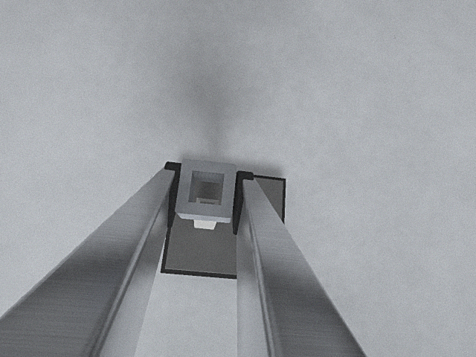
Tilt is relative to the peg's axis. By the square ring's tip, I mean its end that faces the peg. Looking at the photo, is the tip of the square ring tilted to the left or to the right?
To the right.

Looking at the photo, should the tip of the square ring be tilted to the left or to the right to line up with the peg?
To the left.

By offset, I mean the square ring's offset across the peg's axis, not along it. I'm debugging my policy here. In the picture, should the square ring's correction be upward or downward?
Downward
